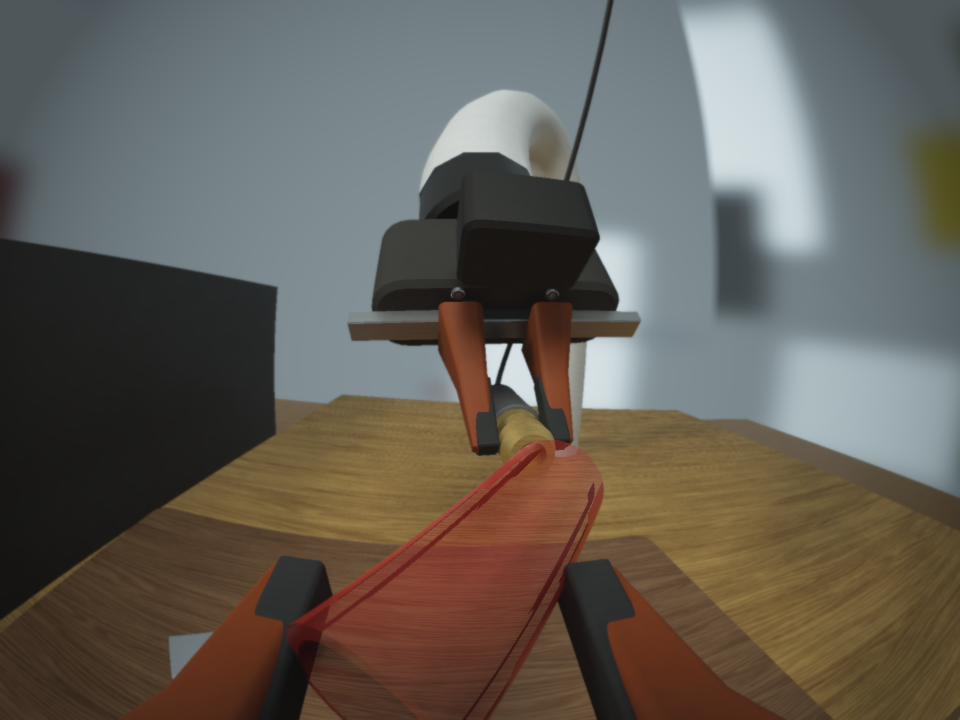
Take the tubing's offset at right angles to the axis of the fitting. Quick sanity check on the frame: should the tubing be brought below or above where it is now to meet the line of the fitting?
Below
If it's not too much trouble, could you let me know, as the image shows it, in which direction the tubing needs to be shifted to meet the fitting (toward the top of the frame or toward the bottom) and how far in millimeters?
Toward the bottom of the frame, 3 mm
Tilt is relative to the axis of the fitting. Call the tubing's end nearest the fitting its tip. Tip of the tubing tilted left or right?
Right
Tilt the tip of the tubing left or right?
Left
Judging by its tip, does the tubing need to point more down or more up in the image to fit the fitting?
down
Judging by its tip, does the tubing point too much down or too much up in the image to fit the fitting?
up
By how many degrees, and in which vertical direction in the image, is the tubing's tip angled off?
2° up
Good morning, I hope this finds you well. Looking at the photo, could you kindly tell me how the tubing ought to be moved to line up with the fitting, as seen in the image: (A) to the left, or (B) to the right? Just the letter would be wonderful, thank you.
B
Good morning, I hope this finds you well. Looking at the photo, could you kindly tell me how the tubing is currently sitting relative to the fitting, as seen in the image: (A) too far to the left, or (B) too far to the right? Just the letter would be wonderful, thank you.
A
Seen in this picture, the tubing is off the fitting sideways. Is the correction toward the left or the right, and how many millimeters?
Toward the right, 2 mm
